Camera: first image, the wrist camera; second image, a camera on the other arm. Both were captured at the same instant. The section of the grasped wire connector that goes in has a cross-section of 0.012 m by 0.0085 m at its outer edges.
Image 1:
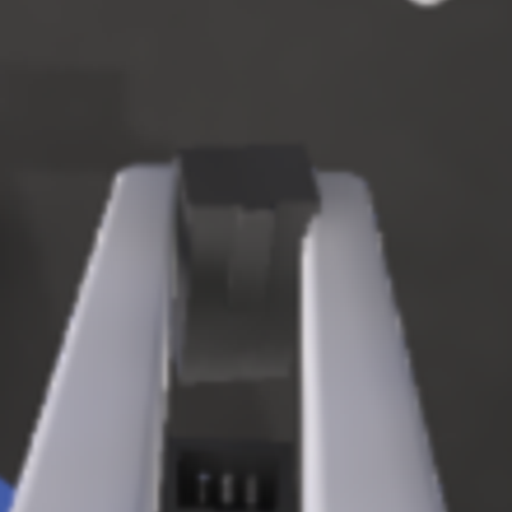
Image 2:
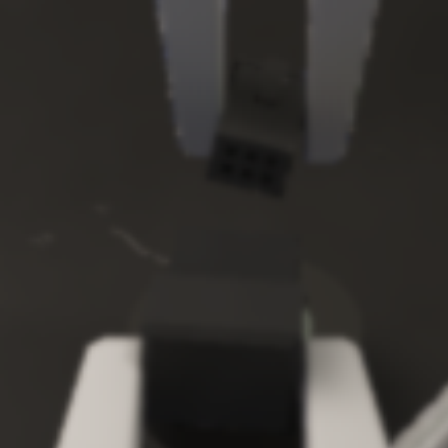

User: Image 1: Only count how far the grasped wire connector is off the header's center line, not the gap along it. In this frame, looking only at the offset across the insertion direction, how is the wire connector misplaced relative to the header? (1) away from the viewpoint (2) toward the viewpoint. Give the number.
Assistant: 2
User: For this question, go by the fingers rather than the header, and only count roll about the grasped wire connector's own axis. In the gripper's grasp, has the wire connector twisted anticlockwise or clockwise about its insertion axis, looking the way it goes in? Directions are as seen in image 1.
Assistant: Anticlockwise
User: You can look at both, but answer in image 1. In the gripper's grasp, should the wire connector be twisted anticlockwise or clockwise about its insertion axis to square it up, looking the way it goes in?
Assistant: Clockwise
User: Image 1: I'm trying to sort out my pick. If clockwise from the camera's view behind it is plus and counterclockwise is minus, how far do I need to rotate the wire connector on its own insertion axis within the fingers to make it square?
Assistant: 11.0°
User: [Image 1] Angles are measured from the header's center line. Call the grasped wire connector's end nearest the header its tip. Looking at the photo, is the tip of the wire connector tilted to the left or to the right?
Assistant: To the left.
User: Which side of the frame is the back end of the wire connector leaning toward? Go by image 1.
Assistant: Right
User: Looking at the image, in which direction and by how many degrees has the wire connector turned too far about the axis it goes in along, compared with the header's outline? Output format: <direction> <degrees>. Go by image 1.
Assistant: counterclockwise 10.9
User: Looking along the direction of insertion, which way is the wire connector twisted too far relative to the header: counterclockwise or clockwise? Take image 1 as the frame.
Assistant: counterclockwise
